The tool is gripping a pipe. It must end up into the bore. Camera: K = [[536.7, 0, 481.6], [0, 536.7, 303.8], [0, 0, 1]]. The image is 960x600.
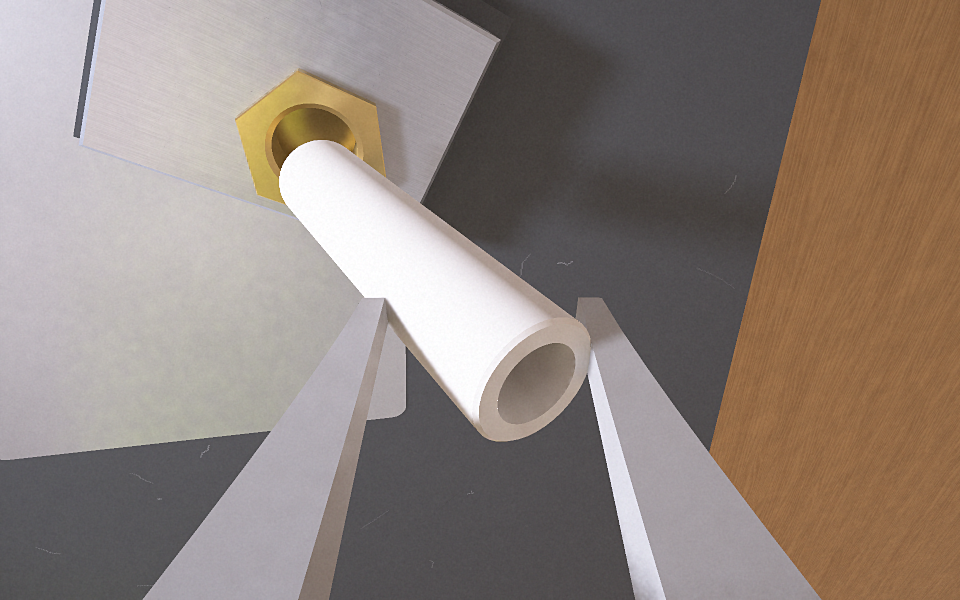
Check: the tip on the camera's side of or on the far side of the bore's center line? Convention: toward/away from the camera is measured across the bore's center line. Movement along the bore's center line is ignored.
Far side
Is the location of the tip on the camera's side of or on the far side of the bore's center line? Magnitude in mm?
Far side, 4.0 mm
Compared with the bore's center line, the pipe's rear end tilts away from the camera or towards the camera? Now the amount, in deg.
Towards, 5.3 deg
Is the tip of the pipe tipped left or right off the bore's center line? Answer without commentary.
Left
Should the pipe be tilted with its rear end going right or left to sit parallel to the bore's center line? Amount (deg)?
Left, 19.7 deg
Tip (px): (321, 181)
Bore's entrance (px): (315, 152)
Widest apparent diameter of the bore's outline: 89 px
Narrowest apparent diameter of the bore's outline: 79 px
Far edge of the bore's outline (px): (312, 190)
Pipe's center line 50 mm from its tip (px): (384, 240)
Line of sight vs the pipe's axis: 25.9 deg
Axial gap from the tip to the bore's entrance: 16.8 mm
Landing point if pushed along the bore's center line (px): (322, 163)
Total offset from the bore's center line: 4.9 mm
